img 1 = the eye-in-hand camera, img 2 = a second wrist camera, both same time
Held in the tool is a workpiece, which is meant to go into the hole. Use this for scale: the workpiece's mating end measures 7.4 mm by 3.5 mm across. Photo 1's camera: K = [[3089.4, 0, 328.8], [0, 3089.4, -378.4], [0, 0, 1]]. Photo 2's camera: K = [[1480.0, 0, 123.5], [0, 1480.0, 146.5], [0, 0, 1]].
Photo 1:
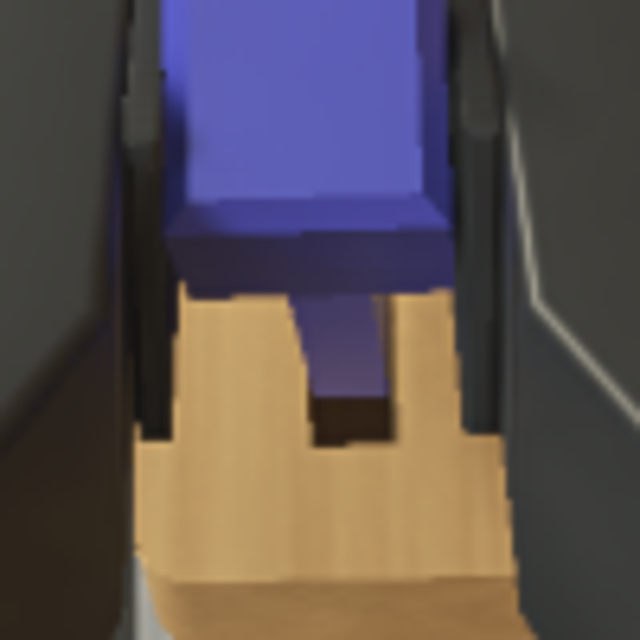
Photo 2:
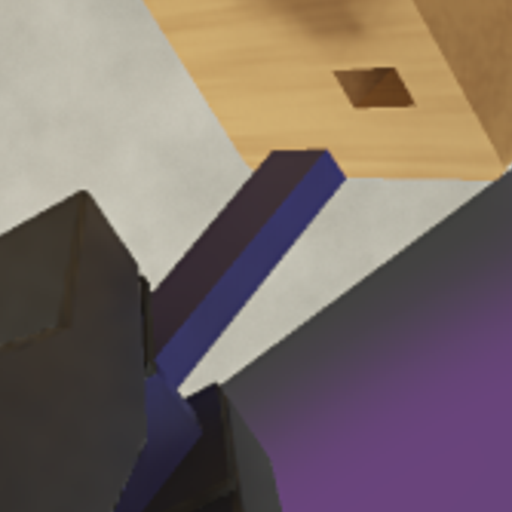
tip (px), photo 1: (349, 317)
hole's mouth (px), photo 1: (352, 361)
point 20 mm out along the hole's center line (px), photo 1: (354, 249)
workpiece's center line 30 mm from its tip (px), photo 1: (314, 142)
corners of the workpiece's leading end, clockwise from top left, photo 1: (311, 241), (384, 238), (388, 395), (314, 397)
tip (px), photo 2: (308, 164)
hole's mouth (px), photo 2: (373, 88)
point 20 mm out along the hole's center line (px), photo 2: (241, 225)
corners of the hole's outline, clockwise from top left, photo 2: (332, 71), (394, 66), (417, 106), (354, 108)
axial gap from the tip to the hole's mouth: 11 mm
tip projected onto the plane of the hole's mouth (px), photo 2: (379, 89)
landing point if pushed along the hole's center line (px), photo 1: (348, 375)
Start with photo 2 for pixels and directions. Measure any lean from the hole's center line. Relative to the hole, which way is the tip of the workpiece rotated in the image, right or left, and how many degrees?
Left, 4 degrees
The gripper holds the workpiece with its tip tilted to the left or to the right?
The tip is tilted to the left.
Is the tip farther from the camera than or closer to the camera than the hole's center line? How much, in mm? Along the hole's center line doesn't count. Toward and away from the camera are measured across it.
closer, 1 mm
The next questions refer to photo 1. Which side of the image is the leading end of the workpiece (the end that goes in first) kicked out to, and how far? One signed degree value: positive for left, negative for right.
-3°
